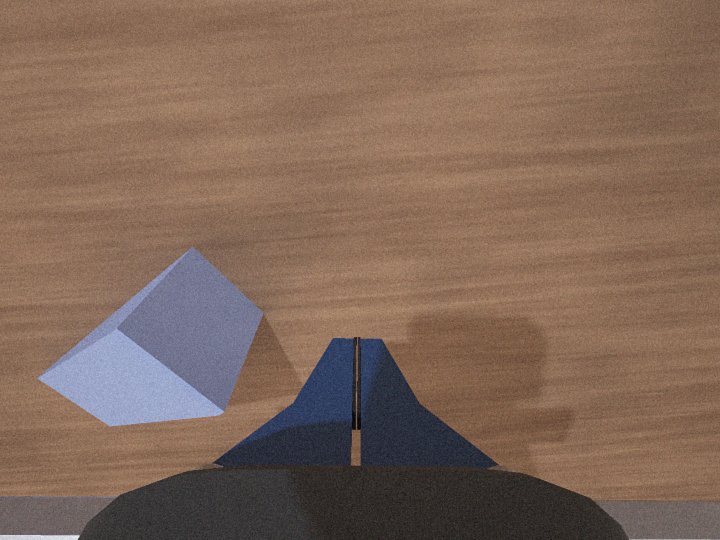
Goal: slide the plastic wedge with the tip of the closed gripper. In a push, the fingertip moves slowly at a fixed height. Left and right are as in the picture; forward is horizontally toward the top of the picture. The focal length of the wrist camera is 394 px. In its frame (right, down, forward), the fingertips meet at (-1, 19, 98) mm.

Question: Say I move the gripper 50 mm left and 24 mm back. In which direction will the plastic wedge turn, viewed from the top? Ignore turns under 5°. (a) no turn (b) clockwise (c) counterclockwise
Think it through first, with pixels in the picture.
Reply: The push goes from (357, 345) to (174, 414).
In the picture, it goes mostly left.
The center of mass is at (150, 354). Projected to the push's height, it's at (112, 406).
The push's line passes below the center of mass.
Pushing left, below the center of mass, turns it clockwise.
Answer: b

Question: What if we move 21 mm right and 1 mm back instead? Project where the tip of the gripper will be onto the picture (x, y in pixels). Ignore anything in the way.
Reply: (439, 348)

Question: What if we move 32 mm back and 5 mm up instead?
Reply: (357, 449)
